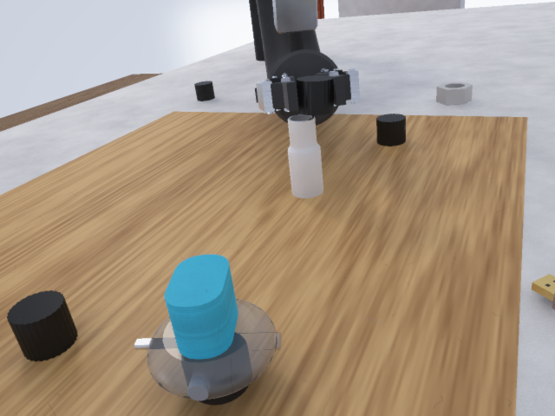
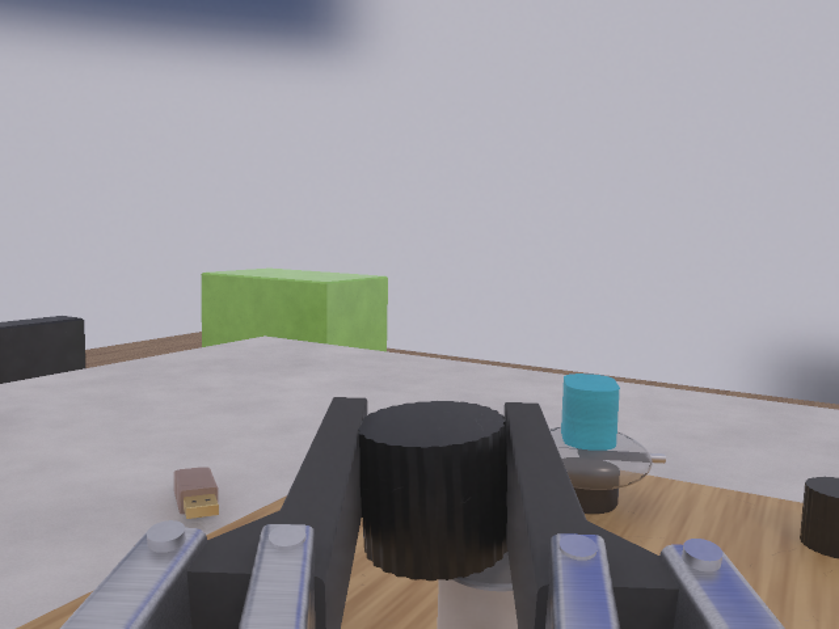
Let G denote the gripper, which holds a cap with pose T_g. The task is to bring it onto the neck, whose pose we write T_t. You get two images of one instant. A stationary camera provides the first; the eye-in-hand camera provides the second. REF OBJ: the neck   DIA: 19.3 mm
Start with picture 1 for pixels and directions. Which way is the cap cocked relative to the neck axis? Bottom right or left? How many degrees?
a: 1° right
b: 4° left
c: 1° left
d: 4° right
b
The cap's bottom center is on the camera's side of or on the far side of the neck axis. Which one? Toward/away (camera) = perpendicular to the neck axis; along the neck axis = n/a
far side
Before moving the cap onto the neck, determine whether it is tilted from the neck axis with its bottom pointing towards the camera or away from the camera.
towards
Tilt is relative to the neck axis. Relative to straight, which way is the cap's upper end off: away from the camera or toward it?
Its upper end is off away from the camera.
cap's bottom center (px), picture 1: (315, 111)
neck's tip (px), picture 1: (301, 117)
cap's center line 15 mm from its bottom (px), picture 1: (315, 89)
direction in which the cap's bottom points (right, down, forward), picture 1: [0.05, 0.91, 0.41]
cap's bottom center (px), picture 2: (436, 543)
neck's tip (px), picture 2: (493, 562)
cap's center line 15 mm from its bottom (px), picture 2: (432, 463)
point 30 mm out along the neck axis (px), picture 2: (499, 398)
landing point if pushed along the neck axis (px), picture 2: (436, 561)
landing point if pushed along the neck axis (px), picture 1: (315, 115)
